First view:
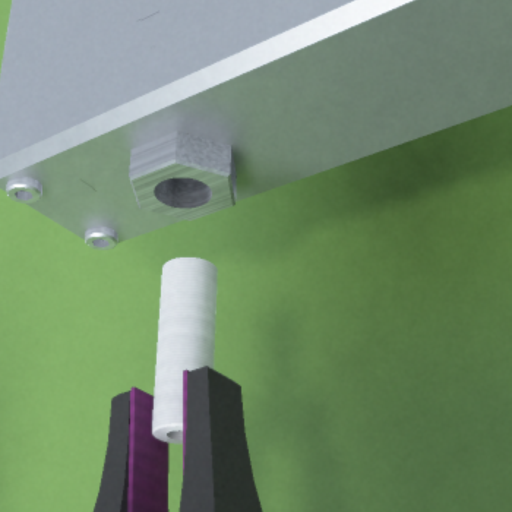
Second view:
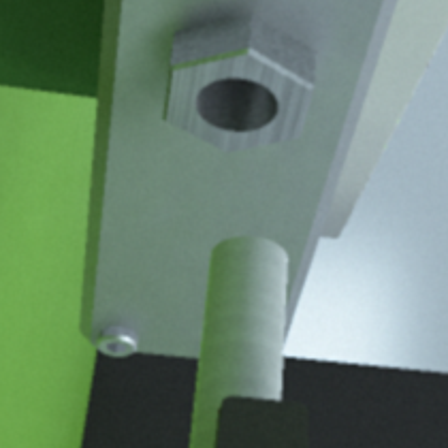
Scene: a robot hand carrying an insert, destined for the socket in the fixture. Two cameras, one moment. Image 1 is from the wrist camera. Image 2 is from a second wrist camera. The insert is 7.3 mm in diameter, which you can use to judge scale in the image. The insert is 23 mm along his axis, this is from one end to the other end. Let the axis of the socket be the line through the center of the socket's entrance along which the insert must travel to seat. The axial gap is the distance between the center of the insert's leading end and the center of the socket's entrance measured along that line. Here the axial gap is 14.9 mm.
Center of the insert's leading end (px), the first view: (190, 270)
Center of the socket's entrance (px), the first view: (183, 193)
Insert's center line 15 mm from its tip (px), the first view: (184, 375)
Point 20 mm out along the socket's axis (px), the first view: (175, 319)
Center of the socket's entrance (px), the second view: (237, 105)
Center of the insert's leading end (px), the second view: (248, 258)
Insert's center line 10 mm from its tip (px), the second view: (241, 354)
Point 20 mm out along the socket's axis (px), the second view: (220, 277)
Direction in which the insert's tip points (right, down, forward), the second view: [0.00, -0.71, 0.70]
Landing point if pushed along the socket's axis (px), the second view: (258, 135)
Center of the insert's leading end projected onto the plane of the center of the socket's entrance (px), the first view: (194, 175)
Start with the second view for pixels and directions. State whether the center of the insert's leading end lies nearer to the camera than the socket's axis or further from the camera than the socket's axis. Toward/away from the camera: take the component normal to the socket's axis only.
Further
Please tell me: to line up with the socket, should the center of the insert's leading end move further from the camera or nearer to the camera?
Nearer
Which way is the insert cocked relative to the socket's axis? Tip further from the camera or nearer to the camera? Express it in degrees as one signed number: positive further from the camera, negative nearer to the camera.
0
